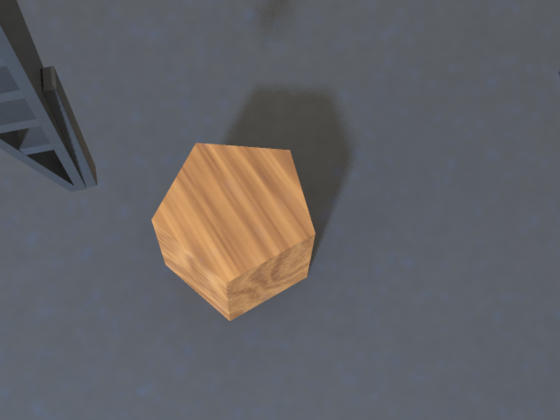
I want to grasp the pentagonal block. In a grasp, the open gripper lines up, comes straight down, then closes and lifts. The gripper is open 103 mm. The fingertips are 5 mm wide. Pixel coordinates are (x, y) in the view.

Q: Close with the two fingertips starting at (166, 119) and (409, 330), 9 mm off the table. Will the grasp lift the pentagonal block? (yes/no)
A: no
